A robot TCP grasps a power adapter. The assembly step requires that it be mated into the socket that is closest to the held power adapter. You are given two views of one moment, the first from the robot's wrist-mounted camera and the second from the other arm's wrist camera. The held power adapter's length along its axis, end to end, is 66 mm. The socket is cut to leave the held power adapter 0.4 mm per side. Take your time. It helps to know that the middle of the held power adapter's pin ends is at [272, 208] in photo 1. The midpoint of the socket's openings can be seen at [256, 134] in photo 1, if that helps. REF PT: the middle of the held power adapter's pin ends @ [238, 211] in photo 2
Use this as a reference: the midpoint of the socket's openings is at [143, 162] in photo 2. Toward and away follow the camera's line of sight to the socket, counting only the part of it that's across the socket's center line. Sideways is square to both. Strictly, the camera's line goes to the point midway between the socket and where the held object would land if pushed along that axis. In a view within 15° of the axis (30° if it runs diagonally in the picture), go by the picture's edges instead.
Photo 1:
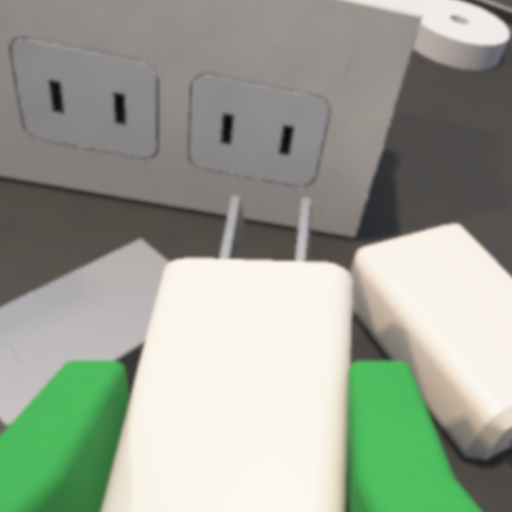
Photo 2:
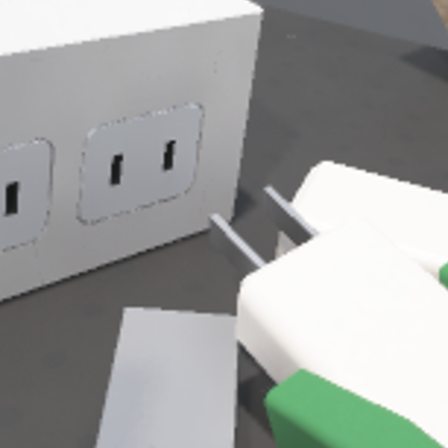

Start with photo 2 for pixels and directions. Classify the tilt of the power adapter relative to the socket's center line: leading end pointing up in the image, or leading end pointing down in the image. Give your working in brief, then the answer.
Leading end at [238, 211]
50 mm back along its center line: [417, 390]
If it were straight, that would be at [425, 364]
The difference has a component of 25.8 px down in the image
At about 6.33 px/mm, that's 25.8 / 6.33 = 4.1 mm
Its back end leans asin(4.1 / 50) = 5° that way, so its leading end points up in the image
=> Up

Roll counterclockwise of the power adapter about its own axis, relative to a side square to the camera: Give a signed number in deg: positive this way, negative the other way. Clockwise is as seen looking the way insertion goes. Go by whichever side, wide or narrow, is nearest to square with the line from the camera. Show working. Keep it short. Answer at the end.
Across its leading end, its midline runs from [208, 227] to [267, 196]
Square to the camera, that would run from [212, 238] to [264, 184]
So it's rolled about 31° clockwise
=> -31

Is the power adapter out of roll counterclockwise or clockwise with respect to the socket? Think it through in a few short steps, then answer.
Across its leading end, its midline runs from [208, 227] to [267, 196]
Matched to the socket, that would run from [208, 221] to [266, 201]
So it's rolled about 11° counterclockwise
=> Counterclockwise

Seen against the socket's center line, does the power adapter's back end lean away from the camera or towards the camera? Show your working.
Leading end at [238, 211]
50 mm back along its center line: [417, 390]
If it were straight, that would be at [425, 364]
The difference has a component of 10.9 px away from the camera
At about 2.68 px/mm, that's 10.9 / 2.68 = 4.1 mm
Its back end leans asin(4.1 / 50) = 5° that way, so its leading end points towards the camera
=> Away

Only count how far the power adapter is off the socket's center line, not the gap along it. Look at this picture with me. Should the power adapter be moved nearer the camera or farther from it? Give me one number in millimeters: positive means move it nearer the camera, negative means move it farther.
+2.9 mm
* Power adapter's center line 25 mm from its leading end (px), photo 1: [257, 316]
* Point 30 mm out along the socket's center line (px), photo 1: [240, 223]
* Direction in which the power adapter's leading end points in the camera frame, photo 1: [0.05, -0.81, 0.59]
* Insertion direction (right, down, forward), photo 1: [0.03, -0.74, 0.67]
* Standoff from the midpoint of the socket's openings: 25.5 mm
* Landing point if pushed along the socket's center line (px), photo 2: [165, 151]
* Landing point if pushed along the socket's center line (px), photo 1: [282, 134]

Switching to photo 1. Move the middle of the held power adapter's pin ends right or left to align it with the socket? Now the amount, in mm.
5.3 mm left
